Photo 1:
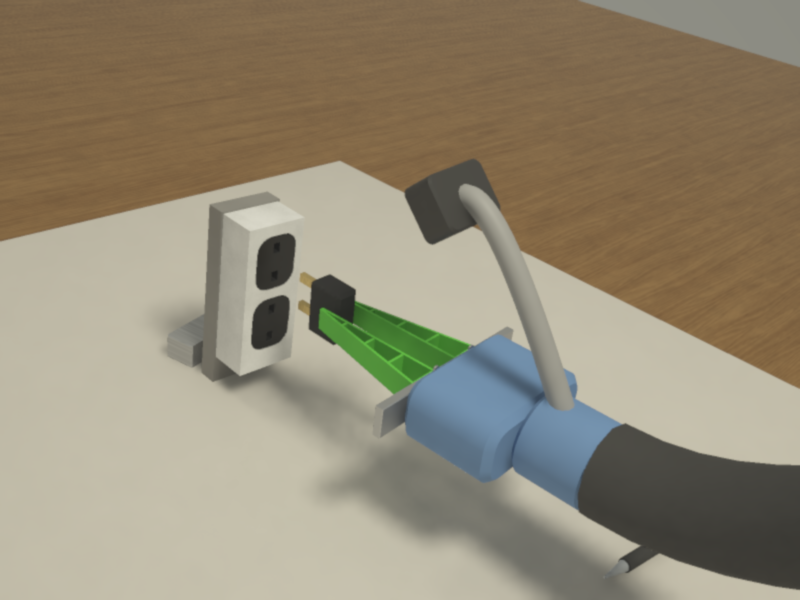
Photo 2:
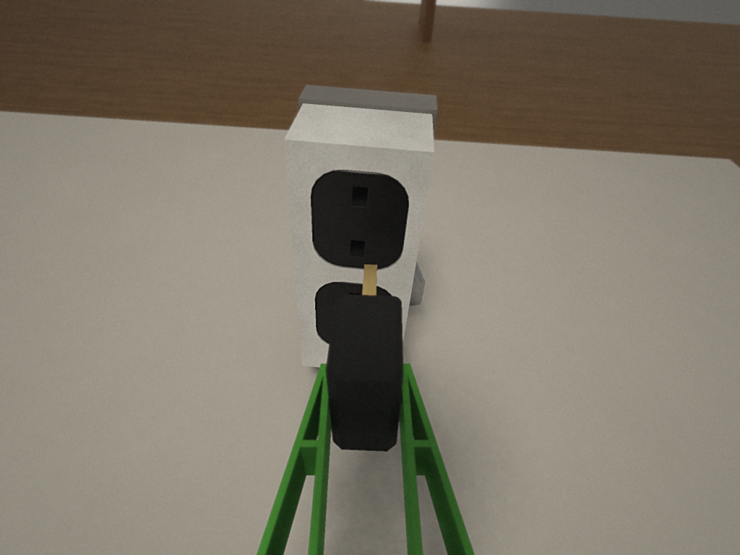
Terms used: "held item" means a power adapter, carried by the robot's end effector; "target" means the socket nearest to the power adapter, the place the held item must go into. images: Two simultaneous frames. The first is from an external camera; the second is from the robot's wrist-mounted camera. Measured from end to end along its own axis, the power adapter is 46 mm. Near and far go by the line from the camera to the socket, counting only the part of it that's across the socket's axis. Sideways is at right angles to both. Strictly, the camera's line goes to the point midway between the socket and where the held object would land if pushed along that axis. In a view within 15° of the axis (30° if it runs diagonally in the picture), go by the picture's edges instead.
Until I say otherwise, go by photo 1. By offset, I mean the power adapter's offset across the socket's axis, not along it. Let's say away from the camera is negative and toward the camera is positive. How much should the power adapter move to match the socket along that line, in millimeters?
+13.9 mm

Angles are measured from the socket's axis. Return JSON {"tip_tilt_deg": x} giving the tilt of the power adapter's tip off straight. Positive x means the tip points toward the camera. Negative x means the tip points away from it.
{"tip_tilt_deg": 2.0}

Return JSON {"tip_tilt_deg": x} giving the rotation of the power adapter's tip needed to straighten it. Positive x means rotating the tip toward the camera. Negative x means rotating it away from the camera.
{"tip_tilt_deg": -2.0}

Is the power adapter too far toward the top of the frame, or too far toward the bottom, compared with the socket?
Too far toward the bottom

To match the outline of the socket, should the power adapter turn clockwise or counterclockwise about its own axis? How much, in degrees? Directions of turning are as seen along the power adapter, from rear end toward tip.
Clockwise, 2.7 degrees

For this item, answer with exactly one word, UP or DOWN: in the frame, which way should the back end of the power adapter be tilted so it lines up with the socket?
DOWN
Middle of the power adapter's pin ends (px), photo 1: (300,290)
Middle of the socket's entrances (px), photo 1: (275,262)
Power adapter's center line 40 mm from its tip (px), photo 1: (340,315)
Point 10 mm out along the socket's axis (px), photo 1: (284,268)
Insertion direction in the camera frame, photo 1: [-0.69, -0.43, 0.59]
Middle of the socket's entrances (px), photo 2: (358,224)
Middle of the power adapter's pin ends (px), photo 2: (370,295)
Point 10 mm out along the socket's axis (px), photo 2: (355,241)
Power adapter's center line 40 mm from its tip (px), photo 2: (365,400)
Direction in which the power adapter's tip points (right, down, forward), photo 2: [0.04, -0.67, 0.74]
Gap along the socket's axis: 20.7 mm
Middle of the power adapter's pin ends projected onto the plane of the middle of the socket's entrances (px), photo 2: (375,257)
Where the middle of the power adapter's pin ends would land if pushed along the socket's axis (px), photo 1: (281,277)

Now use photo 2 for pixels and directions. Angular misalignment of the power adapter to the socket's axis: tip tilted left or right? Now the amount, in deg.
Left, 2.6 degrees

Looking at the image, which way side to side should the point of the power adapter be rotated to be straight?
Right

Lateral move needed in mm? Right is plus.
-7.6 mm

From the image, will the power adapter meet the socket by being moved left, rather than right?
Yes

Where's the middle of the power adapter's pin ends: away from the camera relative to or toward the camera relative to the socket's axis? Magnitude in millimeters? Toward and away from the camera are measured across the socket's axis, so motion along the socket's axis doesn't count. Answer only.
Away, 13.4 mm

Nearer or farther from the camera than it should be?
farther
